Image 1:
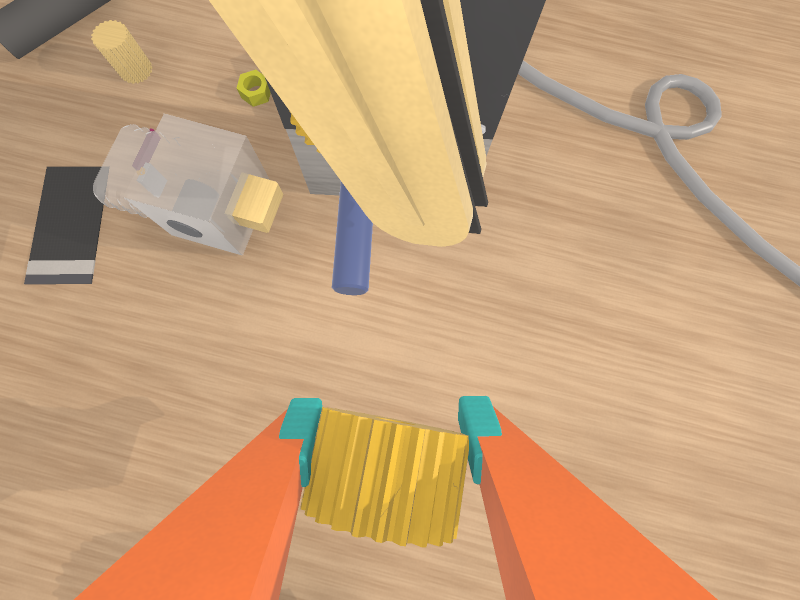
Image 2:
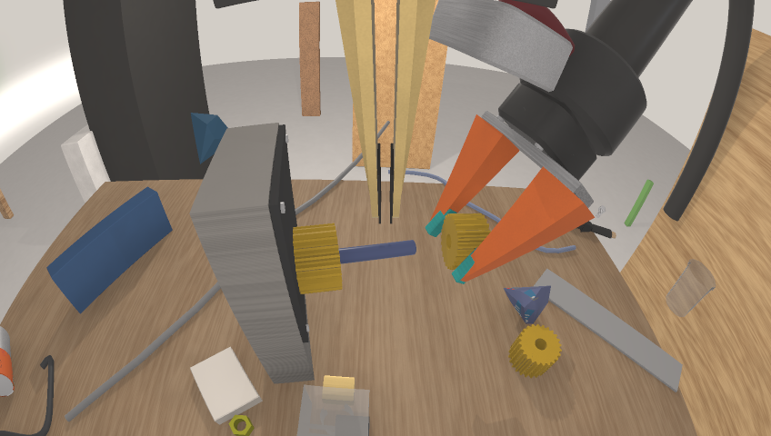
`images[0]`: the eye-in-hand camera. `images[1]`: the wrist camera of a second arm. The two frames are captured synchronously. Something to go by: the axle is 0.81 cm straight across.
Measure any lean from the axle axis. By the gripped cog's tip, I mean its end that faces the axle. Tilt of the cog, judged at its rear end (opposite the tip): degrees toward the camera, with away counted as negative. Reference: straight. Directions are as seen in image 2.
5°

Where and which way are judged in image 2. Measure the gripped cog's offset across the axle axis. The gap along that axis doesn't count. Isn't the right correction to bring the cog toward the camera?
Yes

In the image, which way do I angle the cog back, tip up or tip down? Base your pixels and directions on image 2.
Tip down
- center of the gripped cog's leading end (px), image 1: (395, 421)
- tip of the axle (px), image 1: (349, 291)
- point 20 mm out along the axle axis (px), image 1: (342, 384)
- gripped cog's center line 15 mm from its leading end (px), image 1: (383, 490)
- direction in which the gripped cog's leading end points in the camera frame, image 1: [0.18, -0.95, 0.23]
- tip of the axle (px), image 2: (414, 247)
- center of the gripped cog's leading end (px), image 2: (448, 241)
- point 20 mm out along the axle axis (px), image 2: (448, 242)
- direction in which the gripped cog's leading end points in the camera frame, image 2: [-0.99, 0.01, -0.12]
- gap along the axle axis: 27.1 mm
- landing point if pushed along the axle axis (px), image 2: (406, 247)
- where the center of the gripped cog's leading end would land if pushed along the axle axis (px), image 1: (401, 305)

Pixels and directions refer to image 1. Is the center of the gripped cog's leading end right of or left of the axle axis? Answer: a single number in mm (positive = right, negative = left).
12.0

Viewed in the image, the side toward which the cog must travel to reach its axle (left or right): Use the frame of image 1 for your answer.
Left
